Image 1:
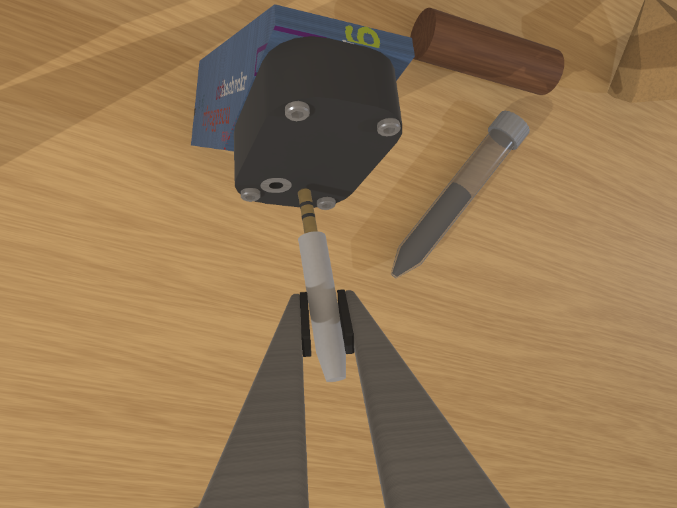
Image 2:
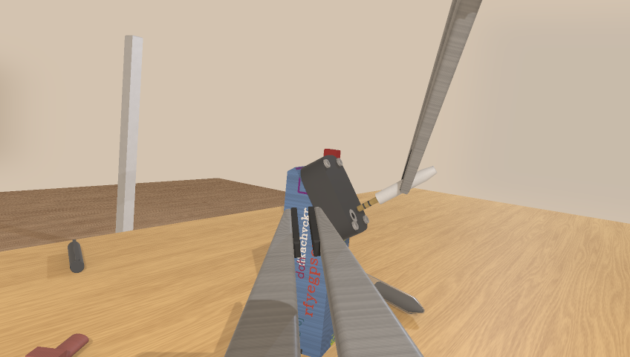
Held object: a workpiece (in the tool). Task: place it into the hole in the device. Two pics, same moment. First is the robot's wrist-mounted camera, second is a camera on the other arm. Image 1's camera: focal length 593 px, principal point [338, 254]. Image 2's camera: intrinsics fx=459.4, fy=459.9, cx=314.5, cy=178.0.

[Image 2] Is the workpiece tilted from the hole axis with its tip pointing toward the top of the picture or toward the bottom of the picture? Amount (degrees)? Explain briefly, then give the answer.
Tip at [357, 209]
50 mm back along its center line: [433, 170]
If it were straight, that would be at [434, 174]
The difference has a component of 4.4 px toward the top of the picture
At about 1.78 px/mm, that's 4.4 / 1.78 = 2.5 mm
Its rear end leans asin(2.5 / 50) = 3° that way, so its tip points toward the bottom of the picture
Answer: Down, 3°

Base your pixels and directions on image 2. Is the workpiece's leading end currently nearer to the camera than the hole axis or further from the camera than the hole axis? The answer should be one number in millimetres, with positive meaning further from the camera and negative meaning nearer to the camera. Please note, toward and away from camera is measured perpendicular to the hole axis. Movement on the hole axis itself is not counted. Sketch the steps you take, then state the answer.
Image 2: tip at [357, 209], hole at [353, 215]
Image 1: tip at [303, 190], hole at [276, 185]
Let g be the gap along the axis, d the offset away from image 2's camera, and s the offset downward in image 2
s ≈ -2.3 mm
In image 2 it looks 4.1 mm out along the axis: 0.94 g + 0.34 d = 4.1
In image 1 it looks 7.3 mm across the axis (right is positive): 0.95 d - 0.32 s = 7.3
Solving: g = 1.9 mm, d = 6.9 mm
Answer: +6.9

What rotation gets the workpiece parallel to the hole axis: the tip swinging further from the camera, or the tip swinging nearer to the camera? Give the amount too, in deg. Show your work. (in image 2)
If it were straight, the workpiece would be seen about 71° from end-on
It's seen about 76° from end-on
Its rear end leans 76 - 71 = 5° further from the camera, so its tip points nearer to the camera
Answer: Further, 5°
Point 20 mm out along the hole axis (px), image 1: [279, 254]
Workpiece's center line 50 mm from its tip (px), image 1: [335, 375]
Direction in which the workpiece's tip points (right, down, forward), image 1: [-0.17, -0.91, 0.38]
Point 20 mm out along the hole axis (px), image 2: [383, 202]
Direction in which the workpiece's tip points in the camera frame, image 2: [-0.83, 0.46, 0.30]
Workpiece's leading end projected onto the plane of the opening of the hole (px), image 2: [355, 210]
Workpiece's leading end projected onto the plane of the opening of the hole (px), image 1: [303, 184]
